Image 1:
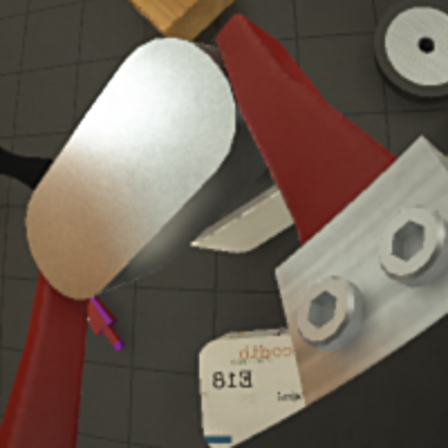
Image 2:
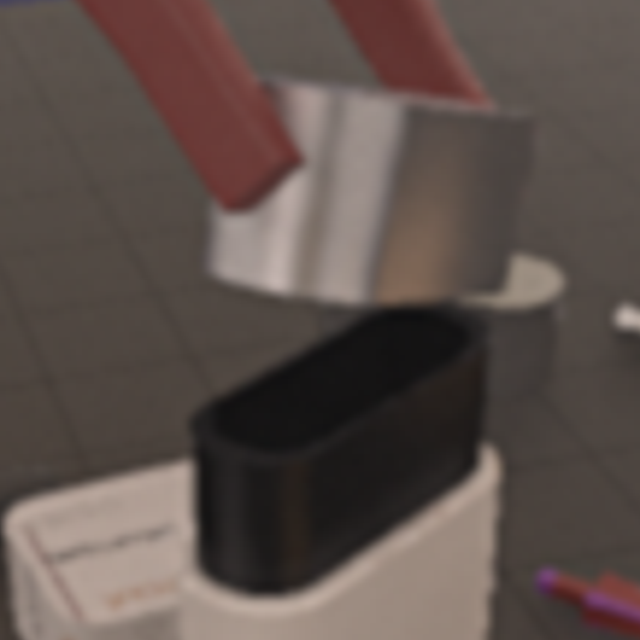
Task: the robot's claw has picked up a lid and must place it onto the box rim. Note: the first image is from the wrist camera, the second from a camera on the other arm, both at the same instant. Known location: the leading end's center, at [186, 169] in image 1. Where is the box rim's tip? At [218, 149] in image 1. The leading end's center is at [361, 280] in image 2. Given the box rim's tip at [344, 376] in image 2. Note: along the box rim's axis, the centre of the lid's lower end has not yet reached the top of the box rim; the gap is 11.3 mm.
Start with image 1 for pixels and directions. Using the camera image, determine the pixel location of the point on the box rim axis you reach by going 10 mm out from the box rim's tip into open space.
[208, 140]
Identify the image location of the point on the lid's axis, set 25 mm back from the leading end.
[115, 181]
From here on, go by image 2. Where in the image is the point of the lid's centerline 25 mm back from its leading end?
[394, 105]
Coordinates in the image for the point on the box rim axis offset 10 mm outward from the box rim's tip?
[346, 315]
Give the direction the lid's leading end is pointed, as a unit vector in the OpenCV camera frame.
[-0.15, 0.94, 0.32]
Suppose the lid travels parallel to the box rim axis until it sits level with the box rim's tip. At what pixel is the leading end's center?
[359, 349]
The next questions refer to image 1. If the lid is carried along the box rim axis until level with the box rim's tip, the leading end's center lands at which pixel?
[199, 177]
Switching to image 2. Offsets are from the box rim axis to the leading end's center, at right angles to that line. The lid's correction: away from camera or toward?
Toward the camera.
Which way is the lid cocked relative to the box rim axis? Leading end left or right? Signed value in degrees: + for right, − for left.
-9
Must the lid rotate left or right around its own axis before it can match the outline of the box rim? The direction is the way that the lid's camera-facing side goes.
left
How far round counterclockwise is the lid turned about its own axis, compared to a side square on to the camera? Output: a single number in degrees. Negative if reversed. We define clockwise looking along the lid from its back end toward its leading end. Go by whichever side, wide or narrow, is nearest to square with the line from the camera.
-28
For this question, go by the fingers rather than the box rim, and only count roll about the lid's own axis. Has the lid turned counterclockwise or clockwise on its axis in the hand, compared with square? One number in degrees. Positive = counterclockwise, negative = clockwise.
0
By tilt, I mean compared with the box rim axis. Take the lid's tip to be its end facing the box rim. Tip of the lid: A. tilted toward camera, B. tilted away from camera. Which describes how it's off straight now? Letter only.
A
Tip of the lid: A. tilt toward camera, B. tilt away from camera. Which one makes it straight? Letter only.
B
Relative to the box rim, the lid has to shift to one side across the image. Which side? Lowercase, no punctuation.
left
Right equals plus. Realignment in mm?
-2 mm
